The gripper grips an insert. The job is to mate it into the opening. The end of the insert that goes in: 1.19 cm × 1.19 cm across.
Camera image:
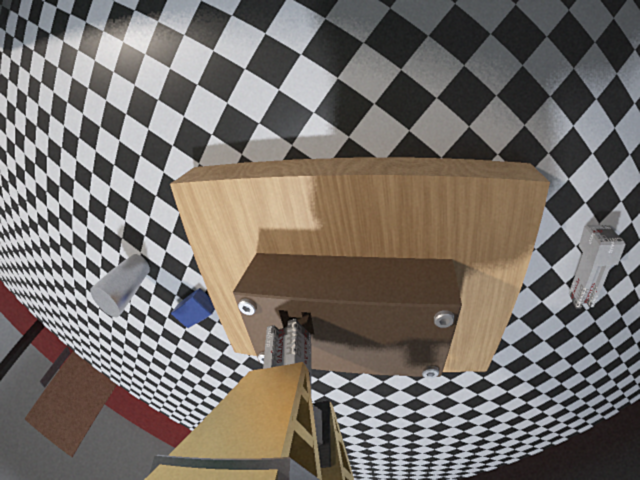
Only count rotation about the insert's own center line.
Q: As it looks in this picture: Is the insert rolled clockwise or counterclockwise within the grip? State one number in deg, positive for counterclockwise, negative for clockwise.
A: 6
